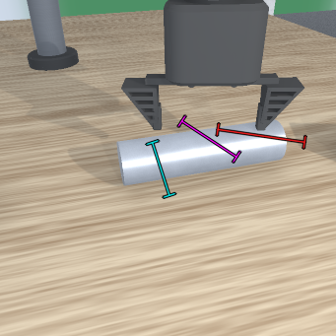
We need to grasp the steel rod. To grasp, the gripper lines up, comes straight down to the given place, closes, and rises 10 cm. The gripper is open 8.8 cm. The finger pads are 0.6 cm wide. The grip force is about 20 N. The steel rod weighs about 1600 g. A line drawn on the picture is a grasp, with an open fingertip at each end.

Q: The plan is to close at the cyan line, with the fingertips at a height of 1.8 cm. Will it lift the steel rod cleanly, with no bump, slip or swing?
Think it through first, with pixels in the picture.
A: Open fingertips: [152, 142] and [169, 195]
Way in: clear.
The fingers overlap it by 2.2 cm from their tips.
Width at the pads: 4.1 cm
Once gripped, the pads press on it about 5° from head-on.
Weight: about 1600 g
Center of mass: [201, 151], 4.3 cm horizontally from the middle of where it's gripped
That's more twist than the pads can resist.
Answer: No.
